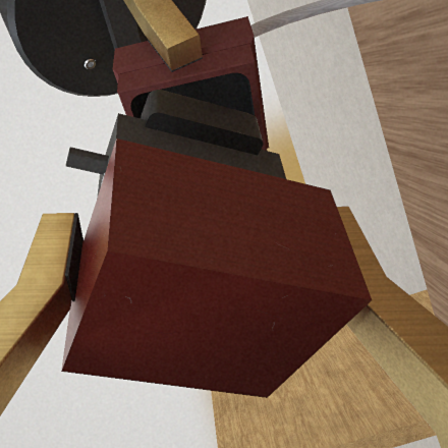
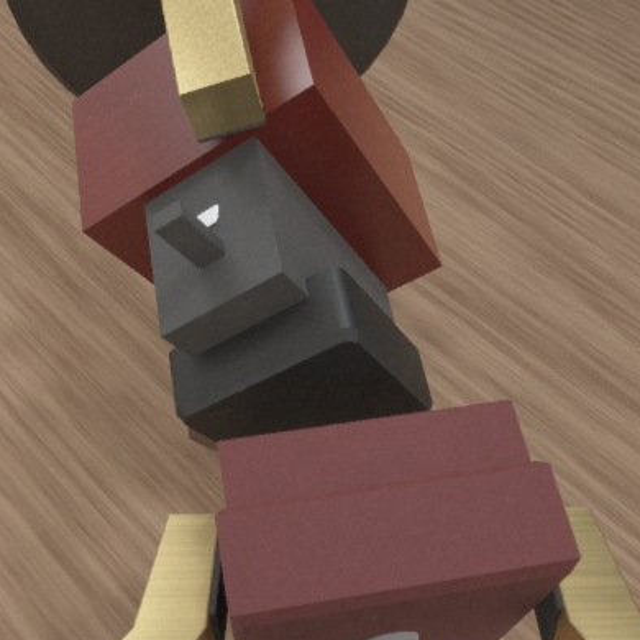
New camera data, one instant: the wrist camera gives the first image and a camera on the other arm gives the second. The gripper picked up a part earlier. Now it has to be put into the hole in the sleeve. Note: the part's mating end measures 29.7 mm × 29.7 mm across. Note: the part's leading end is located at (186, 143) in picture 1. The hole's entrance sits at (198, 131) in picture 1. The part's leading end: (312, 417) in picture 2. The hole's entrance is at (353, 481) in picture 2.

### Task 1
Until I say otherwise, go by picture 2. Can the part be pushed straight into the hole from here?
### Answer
No. Twist the part 32.2 degrees counterclockwise, as seen from its rear end. Shift the part 4 mm right and 4 mm away from the camera. Then push it straight in.
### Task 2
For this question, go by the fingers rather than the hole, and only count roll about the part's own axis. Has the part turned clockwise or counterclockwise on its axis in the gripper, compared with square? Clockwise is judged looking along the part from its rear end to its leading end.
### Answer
Clockwise
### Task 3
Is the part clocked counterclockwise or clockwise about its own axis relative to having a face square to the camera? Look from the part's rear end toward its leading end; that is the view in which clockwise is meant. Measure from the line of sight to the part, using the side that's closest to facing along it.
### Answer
Clockwise
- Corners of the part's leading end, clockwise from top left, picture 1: (152, 87), (255, 115), (215, 189), (124, 168)
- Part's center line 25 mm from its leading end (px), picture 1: (192, 208)
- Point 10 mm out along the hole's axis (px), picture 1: (200, 153)
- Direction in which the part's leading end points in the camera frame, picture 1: [-0.02, -0.70, 0.72]
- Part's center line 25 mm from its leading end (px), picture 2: (284, 283)
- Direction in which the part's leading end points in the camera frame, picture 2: [0.18, 0.90, -0.40]
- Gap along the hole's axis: 10 mm
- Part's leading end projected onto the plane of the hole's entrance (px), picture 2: (324, 477)
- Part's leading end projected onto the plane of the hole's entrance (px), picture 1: (185, 121)
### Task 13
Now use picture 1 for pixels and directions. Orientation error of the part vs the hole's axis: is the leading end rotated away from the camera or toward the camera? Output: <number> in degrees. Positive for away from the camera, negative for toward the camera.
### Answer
-0.2
